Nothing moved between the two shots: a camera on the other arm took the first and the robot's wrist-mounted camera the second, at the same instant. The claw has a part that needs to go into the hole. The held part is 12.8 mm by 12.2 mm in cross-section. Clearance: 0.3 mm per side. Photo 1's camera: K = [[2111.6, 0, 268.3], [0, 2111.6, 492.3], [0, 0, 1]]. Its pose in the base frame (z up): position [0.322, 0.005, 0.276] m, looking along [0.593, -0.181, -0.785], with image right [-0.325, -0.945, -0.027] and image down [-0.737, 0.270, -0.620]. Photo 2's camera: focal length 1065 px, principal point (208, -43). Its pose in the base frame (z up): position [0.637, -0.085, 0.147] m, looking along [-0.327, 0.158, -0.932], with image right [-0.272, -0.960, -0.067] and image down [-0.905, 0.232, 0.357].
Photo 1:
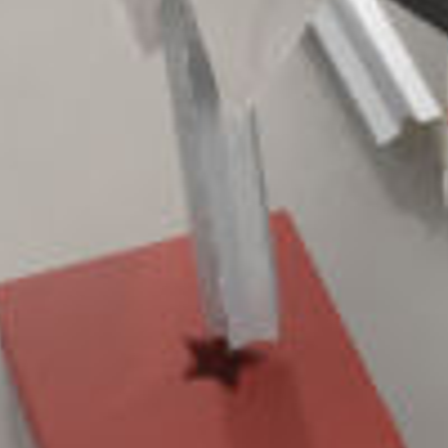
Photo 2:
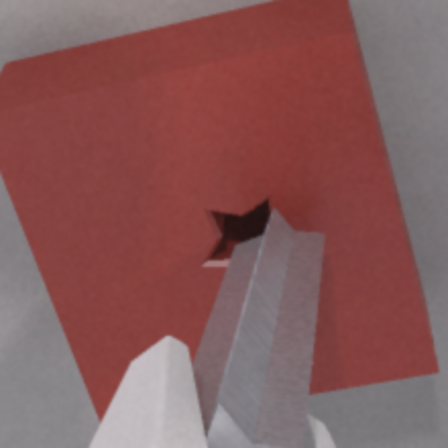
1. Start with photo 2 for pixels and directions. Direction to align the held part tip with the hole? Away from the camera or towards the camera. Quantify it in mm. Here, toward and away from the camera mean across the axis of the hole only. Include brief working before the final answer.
Photo 2: leading end at (282, 253), hole at (249, 241)
Photo 1: leading end at (247, 330), hole at (220, 357)
Let g be the gap along the axis, d the offset away from photo 2's camera, and s the offset to the right in photo 2
s ≈ 4.7 mm
In photo 2 it looks 1.4 mm out along the axis: 0.59 g + 0.81 d - 0.02 s = 1.4
In photo 1 it looks 4.1 mm out along the axis: 0.67 g - 0.74 d - 0.01 s = 4.1
Solving: g = 4.6 mm, d = -1.5 mm
Answer: Away, 1.5 mm

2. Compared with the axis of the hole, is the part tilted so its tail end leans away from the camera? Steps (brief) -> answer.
If it were straight, the part would be seen about 36° from end-on
It's seen about 19° from end-on
Its tail end leans 36 - 19 = 17° towards the camera, so its leading end points away from the camera
Answer: No

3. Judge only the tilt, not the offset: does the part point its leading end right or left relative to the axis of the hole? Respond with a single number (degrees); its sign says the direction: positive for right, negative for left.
4
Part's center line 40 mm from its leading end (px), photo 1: (215, 104)
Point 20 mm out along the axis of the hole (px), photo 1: (214, 272)
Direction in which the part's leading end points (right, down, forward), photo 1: [0.12, 0.83, 0.55]
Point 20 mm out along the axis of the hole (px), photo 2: (245, 336)
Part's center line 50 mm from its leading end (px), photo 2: (245, 424)
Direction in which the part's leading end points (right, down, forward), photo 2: [0.14, -0.05, 0.99]
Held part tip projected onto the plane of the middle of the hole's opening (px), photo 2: (282, 234)
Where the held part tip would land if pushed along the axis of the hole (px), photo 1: (248, 348)
